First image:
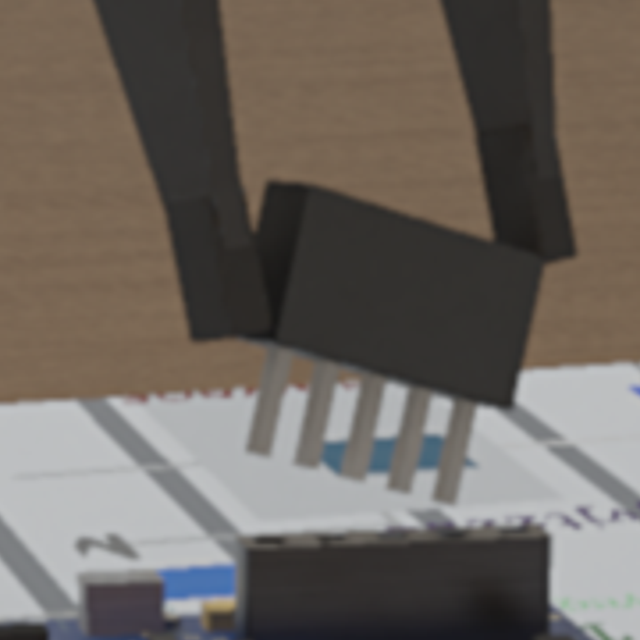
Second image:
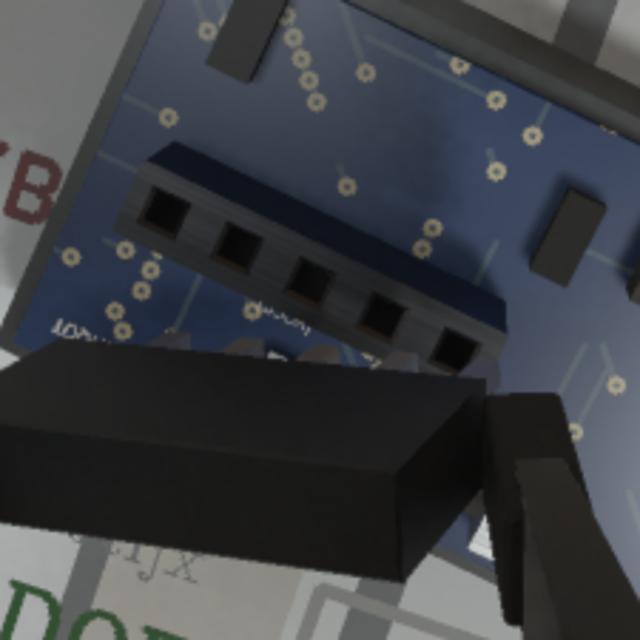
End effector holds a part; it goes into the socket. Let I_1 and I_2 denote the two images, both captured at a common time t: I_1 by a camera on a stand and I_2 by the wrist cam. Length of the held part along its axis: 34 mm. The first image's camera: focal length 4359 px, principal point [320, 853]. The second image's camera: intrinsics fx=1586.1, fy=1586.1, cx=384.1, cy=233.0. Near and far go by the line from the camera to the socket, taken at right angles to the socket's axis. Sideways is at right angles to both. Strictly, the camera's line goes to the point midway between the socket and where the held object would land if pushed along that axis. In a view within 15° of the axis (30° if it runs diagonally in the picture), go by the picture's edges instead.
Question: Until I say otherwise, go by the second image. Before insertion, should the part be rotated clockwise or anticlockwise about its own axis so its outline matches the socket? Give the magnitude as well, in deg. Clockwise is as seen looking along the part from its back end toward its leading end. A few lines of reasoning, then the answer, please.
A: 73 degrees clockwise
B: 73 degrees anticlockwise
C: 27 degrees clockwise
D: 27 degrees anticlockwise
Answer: Across its leading end, its midline runs from [327, 345] to [328, 368]
Matched to the socket, that would run from [332, 346] to [323, 367]
So it's rolled about 27° anticlockwise
Answer: C

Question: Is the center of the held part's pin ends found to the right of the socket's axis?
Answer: yes

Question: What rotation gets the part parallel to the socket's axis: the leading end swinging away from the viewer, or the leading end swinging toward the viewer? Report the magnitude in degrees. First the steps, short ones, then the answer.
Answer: Leading end at [327, 357]
30 mm back along its center line: [175, 474]
If it were straight, that would be at [290, 462]
The difference has a component of 62.4 px away from the viewer
At about 12.13 px/mm, that's 62.4 / 12.13 = 5.1 mm
Its back end leans asin(5.1 / 30) = 10° that way, so its leading end points toward the viewer
Answer: away, 10 degrees

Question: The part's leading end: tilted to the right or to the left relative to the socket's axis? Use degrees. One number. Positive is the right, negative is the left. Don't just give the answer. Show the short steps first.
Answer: Leading end at [327, 357]
30 mm back along its center line: [175, 474]
If it were straight, that would be at [290, 462]
The difference has a component of 101.9 px to the left
At about 12.85 px/mm, that's 101.9 / 12.85 = 7.9 mm
Its back end leans asin(7.9 / 30) = 15° that way, so its leading end points to the right
Answer: +15

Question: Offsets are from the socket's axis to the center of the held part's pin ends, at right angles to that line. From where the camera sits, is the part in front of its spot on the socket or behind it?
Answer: behind
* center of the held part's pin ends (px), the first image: [352, 480]
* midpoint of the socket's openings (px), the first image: [393, 535]
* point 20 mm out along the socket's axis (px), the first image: [394, 380]
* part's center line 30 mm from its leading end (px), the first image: [402, 250]
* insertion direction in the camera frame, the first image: [0.00, 0.96, 0.27]
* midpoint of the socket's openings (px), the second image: [310, 283]
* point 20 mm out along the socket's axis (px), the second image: [285, 335]
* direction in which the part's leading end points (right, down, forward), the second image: [0.37, -0.24, 0.90]
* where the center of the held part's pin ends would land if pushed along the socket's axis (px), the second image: [334, 339]
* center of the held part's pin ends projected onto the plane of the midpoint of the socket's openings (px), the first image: [351, 530]

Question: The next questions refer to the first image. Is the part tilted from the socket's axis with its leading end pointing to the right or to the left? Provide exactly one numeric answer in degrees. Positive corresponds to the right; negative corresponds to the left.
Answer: -12

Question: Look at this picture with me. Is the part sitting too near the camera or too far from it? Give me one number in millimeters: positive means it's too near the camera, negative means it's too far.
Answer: -3.0 mm
